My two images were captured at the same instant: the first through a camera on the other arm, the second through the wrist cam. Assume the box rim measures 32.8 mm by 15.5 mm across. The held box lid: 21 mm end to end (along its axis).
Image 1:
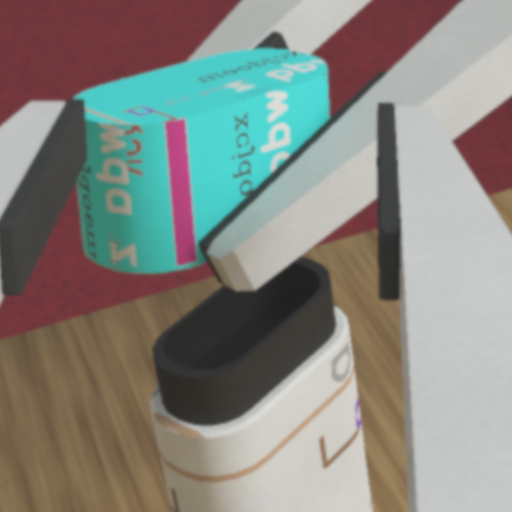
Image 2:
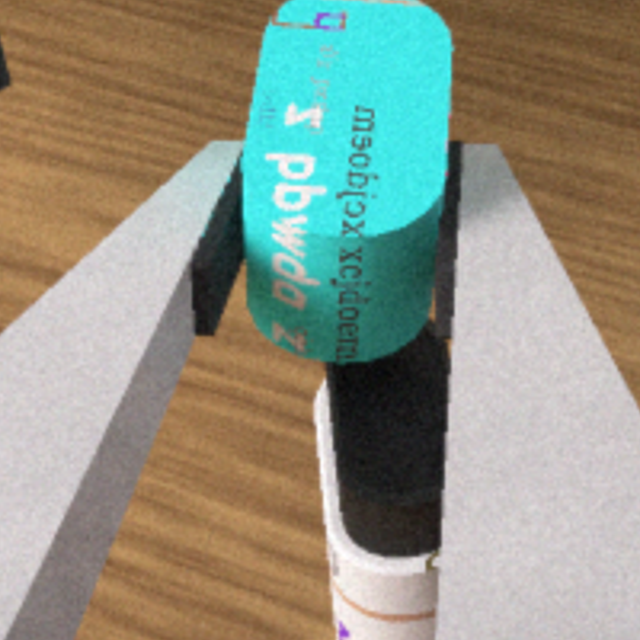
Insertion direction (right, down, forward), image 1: [0.10, 0.88, 0.47]
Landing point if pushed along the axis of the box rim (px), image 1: (233, 345)
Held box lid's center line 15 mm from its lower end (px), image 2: (350, 139)
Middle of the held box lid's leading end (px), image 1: (212, 224)
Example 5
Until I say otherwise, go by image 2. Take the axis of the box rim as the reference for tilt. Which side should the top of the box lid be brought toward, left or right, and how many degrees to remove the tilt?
Left, 4.2°
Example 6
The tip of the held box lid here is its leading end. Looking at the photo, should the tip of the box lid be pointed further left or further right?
It should be pointed further right.
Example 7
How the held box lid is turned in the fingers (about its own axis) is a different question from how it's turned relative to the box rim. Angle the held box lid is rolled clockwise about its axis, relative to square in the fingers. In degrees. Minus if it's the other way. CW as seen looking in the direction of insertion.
+0.4
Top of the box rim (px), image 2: (394, 400)
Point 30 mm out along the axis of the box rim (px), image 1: (215, 143)
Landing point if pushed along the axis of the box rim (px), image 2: (356, 364)
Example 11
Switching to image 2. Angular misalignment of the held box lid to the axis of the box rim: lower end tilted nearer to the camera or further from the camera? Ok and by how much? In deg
10.2° further
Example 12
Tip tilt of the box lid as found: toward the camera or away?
As found, the tip is tilted 10.2° away from the camera.
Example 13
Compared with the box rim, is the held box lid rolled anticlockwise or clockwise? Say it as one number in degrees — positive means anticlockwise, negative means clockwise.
-9.7
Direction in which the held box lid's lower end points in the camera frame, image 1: [0.04, 0.95, 0.30]
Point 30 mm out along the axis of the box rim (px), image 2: (383, 204)
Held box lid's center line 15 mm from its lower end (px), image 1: (204, 124)
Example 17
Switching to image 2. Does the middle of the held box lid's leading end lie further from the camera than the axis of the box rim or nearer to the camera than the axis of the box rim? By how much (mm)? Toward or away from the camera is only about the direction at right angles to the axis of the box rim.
6.7 mm further
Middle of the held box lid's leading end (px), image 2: (346, 229)
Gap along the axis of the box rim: 21.4 mm
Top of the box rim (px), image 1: (243, 313)
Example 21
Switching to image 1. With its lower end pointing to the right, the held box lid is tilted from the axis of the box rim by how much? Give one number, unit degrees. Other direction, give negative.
-5.0
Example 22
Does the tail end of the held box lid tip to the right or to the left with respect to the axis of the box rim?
Right
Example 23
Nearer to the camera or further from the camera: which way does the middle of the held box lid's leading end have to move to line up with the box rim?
Further
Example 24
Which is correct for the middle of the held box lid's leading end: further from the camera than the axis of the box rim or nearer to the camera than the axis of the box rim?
Nearer
